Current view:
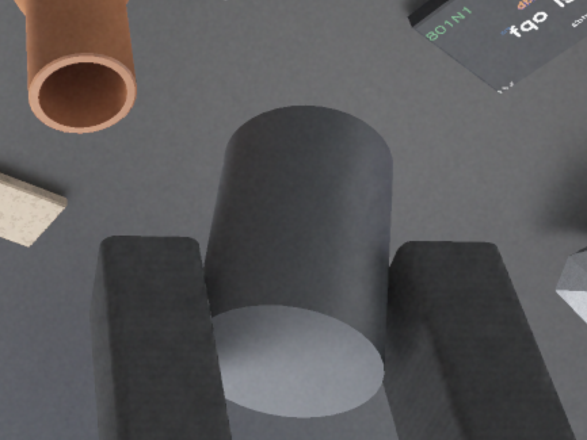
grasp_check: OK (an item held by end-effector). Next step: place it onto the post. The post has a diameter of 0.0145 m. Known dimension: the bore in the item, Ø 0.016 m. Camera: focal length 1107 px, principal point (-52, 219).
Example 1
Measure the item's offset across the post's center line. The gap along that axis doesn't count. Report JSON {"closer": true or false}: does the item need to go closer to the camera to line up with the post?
{"closer": true}
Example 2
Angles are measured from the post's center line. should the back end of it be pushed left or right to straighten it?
right
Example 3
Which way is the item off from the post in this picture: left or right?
right
